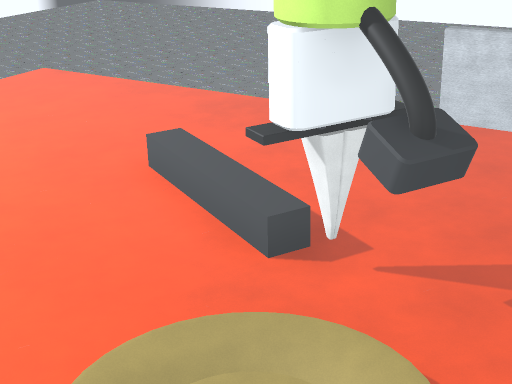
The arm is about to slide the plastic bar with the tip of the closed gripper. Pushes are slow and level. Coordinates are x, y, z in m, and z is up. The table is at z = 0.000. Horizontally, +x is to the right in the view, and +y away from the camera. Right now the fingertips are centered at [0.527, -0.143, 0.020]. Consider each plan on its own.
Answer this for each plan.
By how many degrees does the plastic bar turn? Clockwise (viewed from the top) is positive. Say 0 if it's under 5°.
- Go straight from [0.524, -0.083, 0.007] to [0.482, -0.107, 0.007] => 13
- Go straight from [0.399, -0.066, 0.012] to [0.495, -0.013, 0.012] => -33
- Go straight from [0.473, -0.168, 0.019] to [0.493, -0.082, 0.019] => -15
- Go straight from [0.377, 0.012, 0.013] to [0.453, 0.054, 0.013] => 29
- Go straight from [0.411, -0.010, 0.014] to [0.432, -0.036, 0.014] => 0
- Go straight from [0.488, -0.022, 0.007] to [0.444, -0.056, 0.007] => 20
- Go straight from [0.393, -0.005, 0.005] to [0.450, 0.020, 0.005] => 22
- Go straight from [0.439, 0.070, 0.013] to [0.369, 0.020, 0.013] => -28
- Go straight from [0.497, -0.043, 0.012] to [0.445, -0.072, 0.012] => 22
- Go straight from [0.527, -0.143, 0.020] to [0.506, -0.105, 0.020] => 0
